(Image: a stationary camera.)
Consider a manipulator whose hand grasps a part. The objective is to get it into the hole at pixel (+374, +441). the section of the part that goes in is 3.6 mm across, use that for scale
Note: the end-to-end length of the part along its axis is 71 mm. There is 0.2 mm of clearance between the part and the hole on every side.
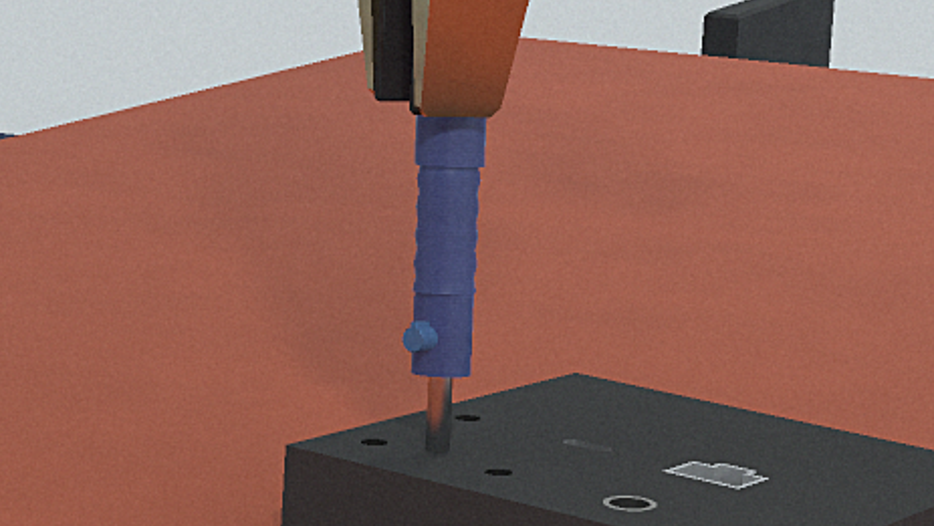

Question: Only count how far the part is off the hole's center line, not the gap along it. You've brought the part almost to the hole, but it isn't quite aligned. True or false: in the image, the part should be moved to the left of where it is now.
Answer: True

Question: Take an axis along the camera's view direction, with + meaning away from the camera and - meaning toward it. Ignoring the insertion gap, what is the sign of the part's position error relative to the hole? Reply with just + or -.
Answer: -

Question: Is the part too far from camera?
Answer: No

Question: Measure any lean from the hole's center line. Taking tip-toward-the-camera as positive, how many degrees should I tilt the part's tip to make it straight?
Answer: -6 degrees
